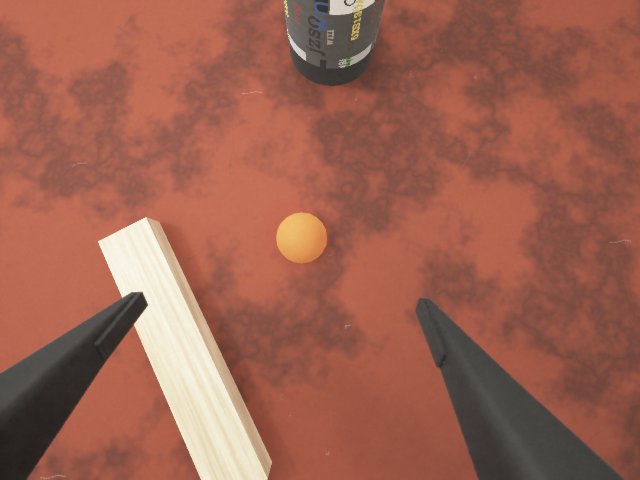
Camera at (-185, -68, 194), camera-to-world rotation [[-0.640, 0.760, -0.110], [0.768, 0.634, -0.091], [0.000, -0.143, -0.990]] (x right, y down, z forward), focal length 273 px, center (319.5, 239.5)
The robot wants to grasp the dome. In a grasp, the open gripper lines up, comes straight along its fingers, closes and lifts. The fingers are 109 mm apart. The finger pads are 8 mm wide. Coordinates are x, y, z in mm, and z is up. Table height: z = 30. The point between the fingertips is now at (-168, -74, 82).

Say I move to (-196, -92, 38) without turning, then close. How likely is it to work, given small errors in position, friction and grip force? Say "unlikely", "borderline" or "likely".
borderline
